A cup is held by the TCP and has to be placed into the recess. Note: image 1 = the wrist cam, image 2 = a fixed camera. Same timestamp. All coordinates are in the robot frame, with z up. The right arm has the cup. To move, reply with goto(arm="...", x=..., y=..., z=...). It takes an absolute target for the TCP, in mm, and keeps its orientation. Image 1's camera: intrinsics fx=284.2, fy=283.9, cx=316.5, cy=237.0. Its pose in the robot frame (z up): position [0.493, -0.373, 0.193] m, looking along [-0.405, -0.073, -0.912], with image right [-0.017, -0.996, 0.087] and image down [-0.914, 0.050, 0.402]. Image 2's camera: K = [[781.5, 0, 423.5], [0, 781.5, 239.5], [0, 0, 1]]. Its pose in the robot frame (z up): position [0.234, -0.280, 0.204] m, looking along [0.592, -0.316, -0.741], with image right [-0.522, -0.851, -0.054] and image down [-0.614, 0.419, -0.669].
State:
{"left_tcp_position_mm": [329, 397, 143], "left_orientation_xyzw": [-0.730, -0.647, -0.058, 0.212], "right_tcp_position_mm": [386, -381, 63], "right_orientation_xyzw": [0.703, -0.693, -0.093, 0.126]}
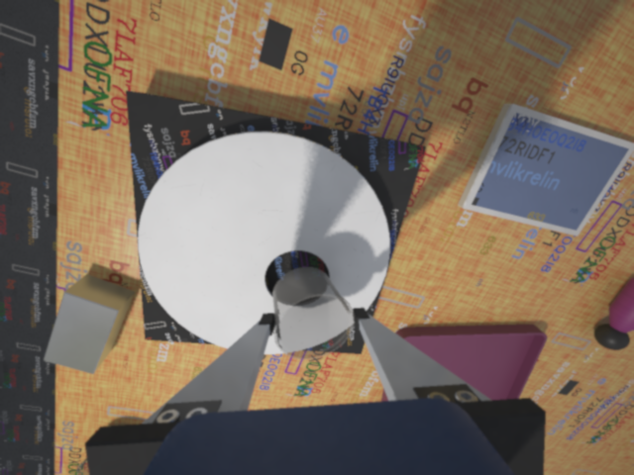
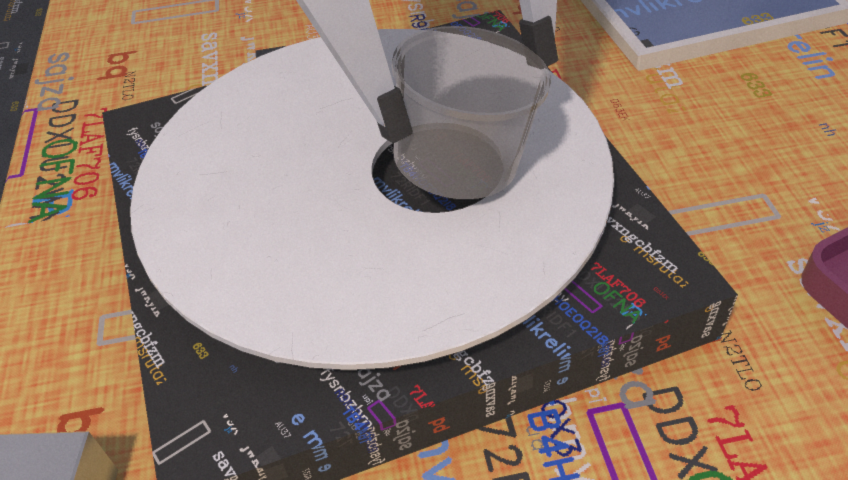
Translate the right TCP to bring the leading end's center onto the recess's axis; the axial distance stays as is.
goto(arm="right", x=392, y=-378, z=63)
